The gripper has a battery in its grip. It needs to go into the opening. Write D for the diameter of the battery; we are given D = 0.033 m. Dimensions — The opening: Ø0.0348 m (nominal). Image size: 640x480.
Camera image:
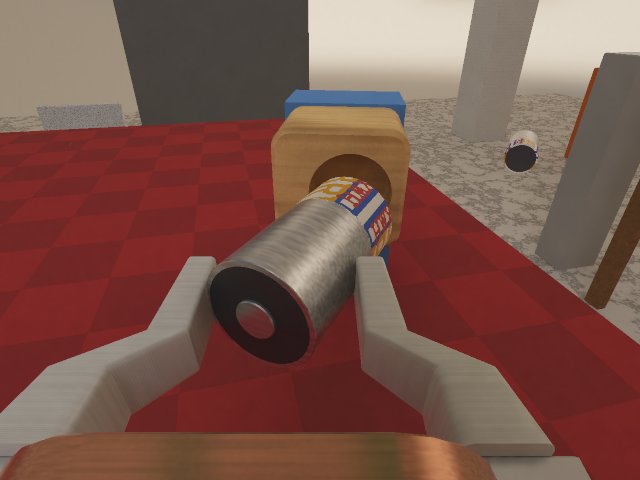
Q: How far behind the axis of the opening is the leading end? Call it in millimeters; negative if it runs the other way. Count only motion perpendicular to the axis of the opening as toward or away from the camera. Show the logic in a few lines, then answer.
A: Leading end at (349, 218), opening at (349, 194)
Gap along the axis ≈ 19.3 mm
Pushed straight in, it lands at (350, 197)
Its miss has a component of 3.0 px away from the viewer
Scale that way ≈ 2.19 px/mm
Offset = 3.0 / 2.19 = 1.4 mm
So: 1.4
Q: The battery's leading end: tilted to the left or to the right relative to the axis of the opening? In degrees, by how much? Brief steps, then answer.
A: Leading end at (349, 218)
50 mm back along its center line: (279, 293)
If it were straight, that would be at (344, 305)
The difference has a component of 66.2 px to the left
At about 3.72 px/mm, that's 66.2 / 3.72 = 17.8 mm
Its back end leans asin(17.8 / 50) = 21° that way, so its leading end points to the right
So: right, 21°
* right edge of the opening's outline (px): (391, 196)
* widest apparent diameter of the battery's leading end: 87 px
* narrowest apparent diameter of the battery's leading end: 73 px
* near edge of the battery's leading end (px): (352, 177)
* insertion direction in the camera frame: [0.09, -0.51, 0.86]
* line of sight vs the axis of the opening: 24°
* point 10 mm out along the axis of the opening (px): (349, 204)
